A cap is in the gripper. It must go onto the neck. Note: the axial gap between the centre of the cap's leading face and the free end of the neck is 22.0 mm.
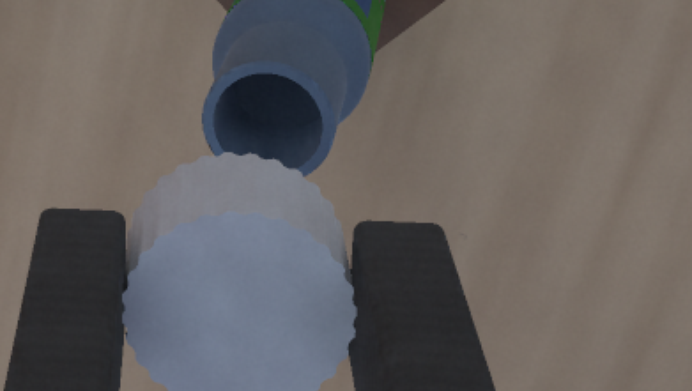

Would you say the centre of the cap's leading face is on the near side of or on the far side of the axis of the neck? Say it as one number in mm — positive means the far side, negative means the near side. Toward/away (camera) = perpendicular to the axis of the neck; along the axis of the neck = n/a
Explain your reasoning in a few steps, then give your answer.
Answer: Leading end at [234, 249], neck at [267, 124]
Gap along the axis ≈ 22.0 mm
Pushed straight on, it lands at [263, 166]
Its miss has a component of 41.1 px to the far side
Scale that way ≈ 7.91 px/mm
Offset = 41.1 / 7.91 = 5.2 mm
So: +5.2
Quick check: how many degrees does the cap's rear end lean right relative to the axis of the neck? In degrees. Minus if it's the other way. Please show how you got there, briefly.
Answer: Leading end at [234, 249]
10 mm back along its center line: [237, 300]
If it were straight, that would be at [218, 294]
The difference has a component of 19.0 px right
At about 10.57 px/mm, that's 19.0 / 10.57 = 1.8 mm
Its rear end leans asin(1.8 / 10) = 10° that way, so its leading end points left
So: +10
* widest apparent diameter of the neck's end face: 135 px
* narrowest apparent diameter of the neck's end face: 121 px
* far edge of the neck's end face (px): [247, 180]
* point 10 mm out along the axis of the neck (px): [255, 157]
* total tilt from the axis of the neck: 10 deg
